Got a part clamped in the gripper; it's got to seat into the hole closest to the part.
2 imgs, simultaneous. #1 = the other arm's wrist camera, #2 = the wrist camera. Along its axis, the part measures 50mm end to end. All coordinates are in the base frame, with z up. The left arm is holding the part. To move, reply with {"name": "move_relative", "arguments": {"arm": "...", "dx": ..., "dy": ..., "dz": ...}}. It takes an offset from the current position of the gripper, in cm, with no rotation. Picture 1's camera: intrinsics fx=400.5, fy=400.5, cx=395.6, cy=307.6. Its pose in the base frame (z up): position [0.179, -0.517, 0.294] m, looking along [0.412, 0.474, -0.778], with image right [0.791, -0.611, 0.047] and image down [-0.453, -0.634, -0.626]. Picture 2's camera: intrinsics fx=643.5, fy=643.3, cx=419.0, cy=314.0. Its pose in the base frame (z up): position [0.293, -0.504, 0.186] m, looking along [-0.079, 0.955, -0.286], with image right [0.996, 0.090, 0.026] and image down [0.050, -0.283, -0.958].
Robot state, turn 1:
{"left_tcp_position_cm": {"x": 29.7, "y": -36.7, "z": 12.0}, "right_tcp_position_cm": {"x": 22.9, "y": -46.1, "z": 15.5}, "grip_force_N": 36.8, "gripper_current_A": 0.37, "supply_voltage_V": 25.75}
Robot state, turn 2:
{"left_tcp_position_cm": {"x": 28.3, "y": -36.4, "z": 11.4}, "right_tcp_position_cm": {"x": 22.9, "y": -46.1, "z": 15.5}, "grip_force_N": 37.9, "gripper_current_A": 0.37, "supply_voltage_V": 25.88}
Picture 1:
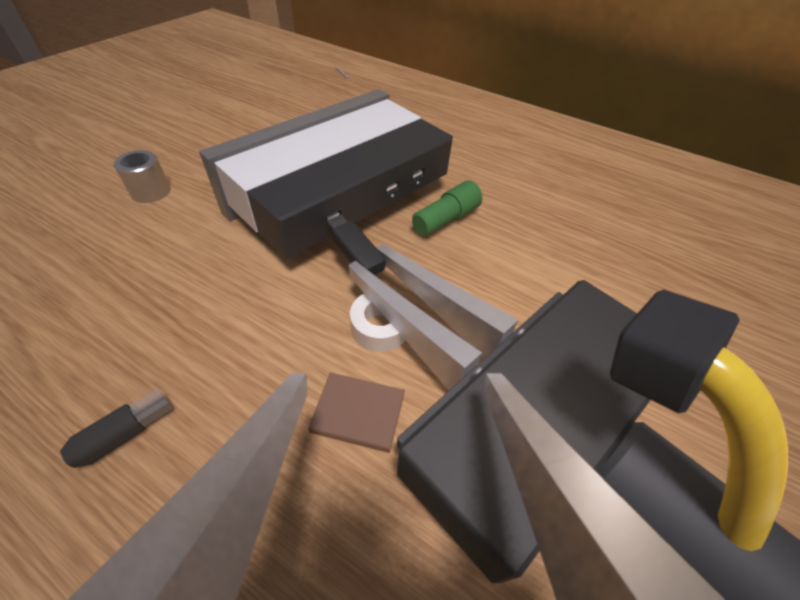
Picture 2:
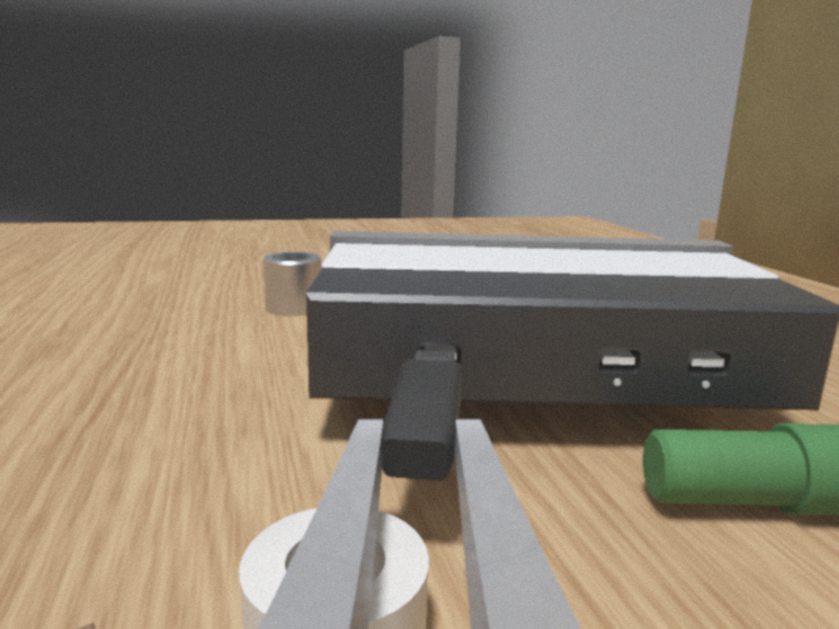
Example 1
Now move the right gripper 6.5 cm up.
{"name": "move_relative", "arguments": {"arm": "right", "dx": 0.0, "dy": 0.0, "dz": 6.5}}

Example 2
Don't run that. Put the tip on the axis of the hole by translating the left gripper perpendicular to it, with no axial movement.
{"name": "move_relative", "arguments": {"arm": "left", "dx": 0.2, "dy": 0.0, "dz": 0.1}}
